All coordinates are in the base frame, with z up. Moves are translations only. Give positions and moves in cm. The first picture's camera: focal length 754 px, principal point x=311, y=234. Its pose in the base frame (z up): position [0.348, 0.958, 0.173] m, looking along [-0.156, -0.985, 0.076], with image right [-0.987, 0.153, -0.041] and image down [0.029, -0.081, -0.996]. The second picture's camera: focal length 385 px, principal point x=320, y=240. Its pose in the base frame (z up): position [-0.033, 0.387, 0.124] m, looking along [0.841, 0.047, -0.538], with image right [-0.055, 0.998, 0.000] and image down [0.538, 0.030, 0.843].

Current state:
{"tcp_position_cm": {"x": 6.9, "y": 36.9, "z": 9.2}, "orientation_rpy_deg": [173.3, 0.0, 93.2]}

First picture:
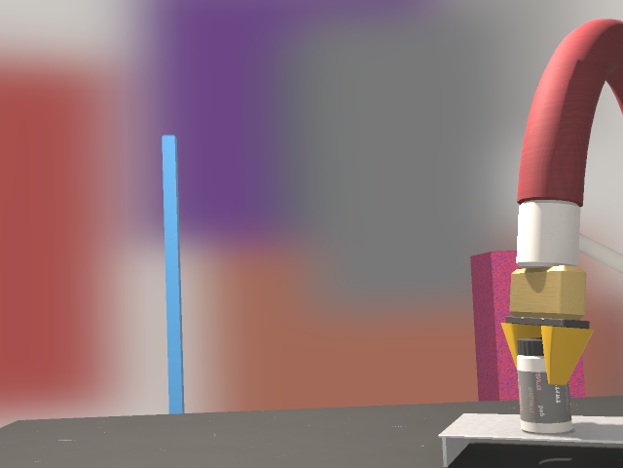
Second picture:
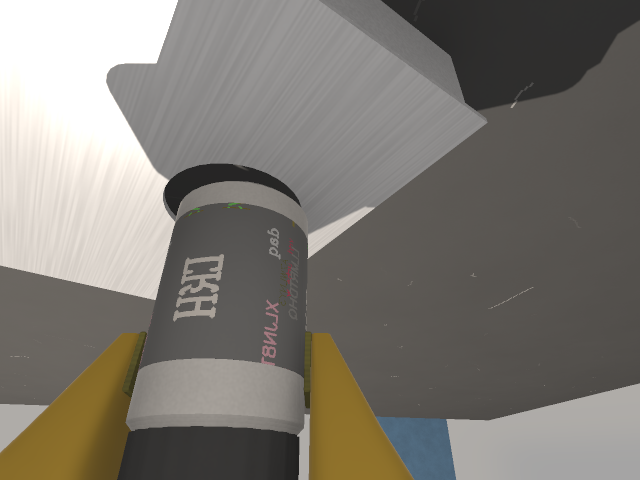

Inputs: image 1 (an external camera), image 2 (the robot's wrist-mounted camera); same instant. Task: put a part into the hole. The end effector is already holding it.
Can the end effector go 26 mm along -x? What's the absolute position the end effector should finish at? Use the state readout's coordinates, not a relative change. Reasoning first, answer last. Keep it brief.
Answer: Now at {"x": 6.9, "y": 36.9, "z": 9.2}
Move by {"x": -2.6, "y": 0.0, "z": 0.0}
x: 6.9 - 2.6 = 4.3
y: 36.9 + 0.0 = 36.9
z: 9.2 + 0.0 = 9.2
So: {"x": 4.3, "y": 36.9, "z": 9.2}
